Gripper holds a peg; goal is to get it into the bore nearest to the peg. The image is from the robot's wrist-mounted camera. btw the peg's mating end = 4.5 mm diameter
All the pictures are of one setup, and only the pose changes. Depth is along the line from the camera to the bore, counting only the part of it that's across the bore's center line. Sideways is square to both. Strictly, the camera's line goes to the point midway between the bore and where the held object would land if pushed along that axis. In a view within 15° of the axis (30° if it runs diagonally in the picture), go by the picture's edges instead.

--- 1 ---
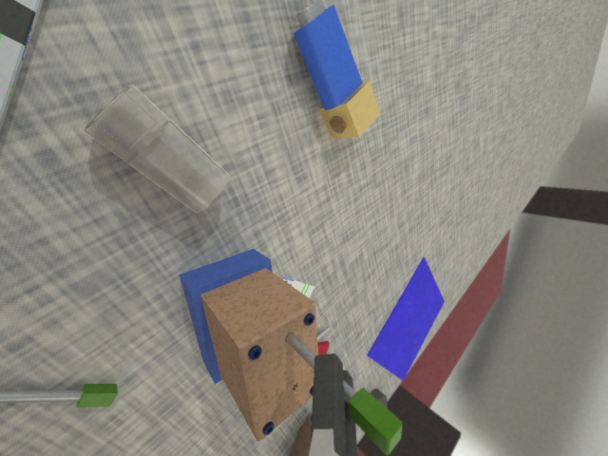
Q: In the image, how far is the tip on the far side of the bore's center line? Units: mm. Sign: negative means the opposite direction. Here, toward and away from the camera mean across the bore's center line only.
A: 0.0
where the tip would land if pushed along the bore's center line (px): [289, 337]

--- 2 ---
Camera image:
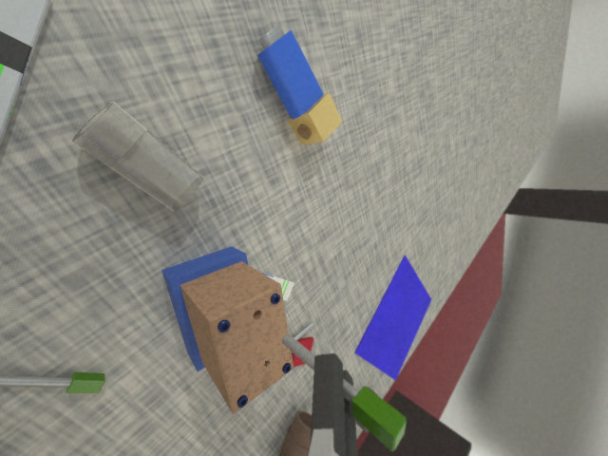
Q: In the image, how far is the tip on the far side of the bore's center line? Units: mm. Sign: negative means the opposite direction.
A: 2.0
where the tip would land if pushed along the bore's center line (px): [259, 316]

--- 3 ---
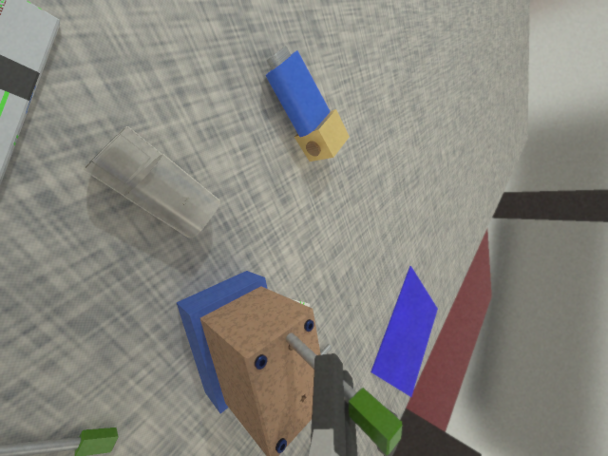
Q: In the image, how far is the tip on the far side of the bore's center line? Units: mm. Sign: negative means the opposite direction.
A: -5.6
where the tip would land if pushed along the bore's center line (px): [287, 336]

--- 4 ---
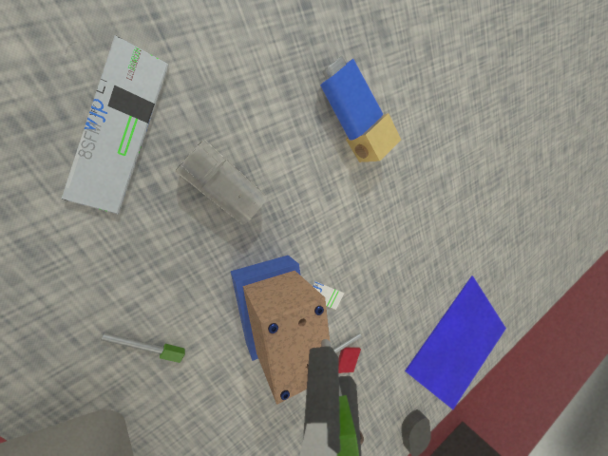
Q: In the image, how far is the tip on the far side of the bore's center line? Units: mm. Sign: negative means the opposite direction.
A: -0.4
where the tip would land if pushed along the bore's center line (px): [305, 319]

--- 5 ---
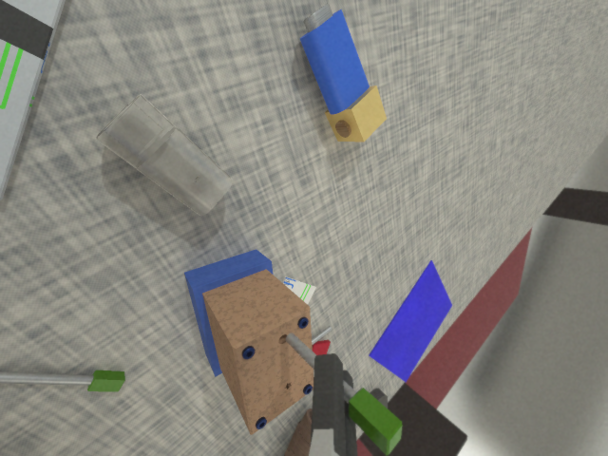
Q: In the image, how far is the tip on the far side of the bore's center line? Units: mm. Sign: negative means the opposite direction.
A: -3.5
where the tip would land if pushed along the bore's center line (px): [284, 331]

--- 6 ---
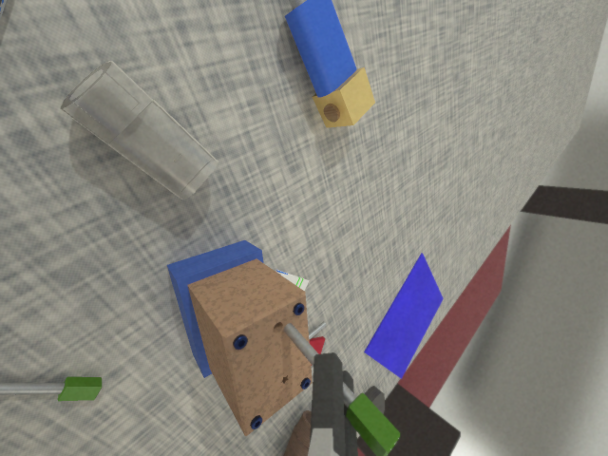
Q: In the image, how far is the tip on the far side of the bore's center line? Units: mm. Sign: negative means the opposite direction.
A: 2.8
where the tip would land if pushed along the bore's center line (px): [285, 325]

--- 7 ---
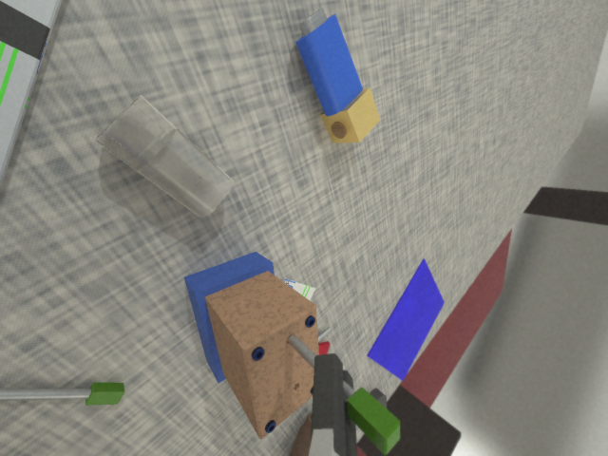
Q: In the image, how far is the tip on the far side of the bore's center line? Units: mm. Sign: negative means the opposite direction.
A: -2.4
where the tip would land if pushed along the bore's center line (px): [289, 336]

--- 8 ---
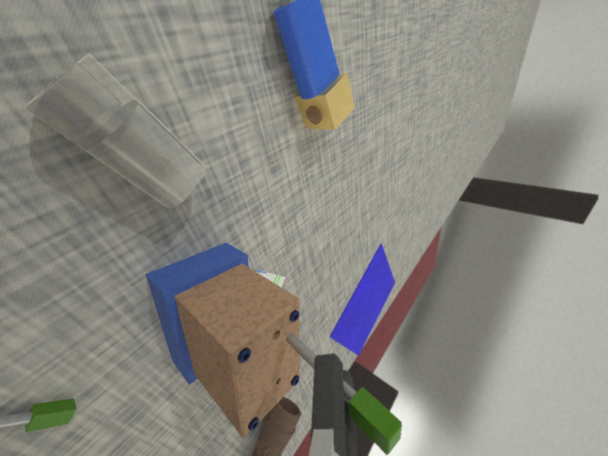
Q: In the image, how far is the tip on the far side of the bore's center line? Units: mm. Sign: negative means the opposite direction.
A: 2.4
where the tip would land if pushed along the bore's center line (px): [282, 331]
